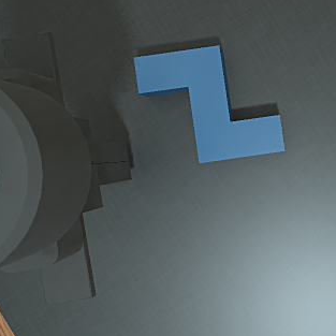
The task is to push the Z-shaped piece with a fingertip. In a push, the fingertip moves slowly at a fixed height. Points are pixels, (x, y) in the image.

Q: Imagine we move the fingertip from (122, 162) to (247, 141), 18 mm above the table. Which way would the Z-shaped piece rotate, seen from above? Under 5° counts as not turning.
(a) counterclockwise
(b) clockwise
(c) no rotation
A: a
